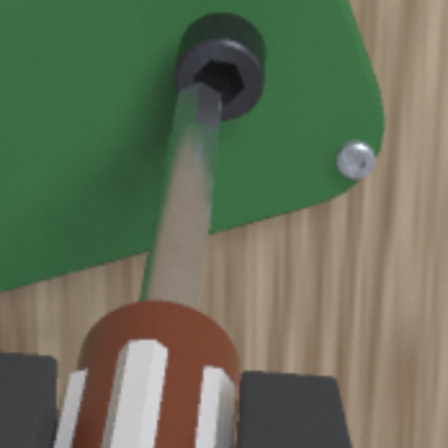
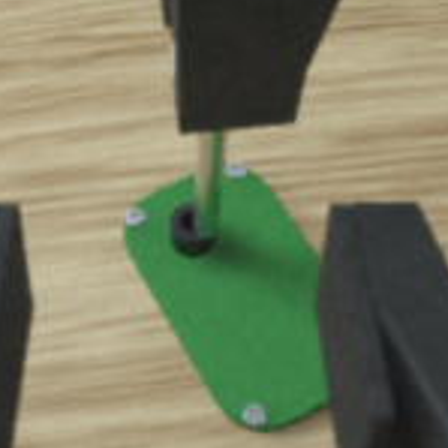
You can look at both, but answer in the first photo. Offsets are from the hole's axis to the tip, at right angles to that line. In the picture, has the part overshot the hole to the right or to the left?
It has overshot to the left.
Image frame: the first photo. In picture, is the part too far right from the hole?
No
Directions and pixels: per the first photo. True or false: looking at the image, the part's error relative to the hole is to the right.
False
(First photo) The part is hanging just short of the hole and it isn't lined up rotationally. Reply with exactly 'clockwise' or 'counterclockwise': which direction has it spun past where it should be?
clockwise
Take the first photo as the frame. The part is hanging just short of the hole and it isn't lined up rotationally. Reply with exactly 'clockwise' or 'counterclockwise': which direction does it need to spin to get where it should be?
counterclockwise
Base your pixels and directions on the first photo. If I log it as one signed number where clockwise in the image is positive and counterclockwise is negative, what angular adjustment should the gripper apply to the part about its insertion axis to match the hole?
-22°
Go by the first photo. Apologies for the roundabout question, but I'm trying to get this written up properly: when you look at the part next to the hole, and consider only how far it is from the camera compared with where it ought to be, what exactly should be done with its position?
Move it closer to the camera
